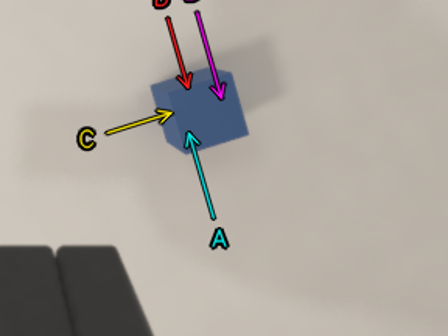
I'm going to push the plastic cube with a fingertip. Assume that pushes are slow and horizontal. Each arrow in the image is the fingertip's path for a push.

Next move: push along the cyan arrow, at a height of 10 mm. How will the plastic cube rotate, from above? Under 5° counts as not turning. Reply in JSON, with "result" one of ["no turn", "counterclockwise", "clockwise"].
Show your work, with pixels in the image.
The push goes from [213, 218] to [188, 133].
In the image, it goes mostly up.
The center of mass is at [197, 109].
The push's line passes left of the center of mass.
Pushing up, left of the center of mass, turns it clockwise.
Answer: {"result": "clockwise"}
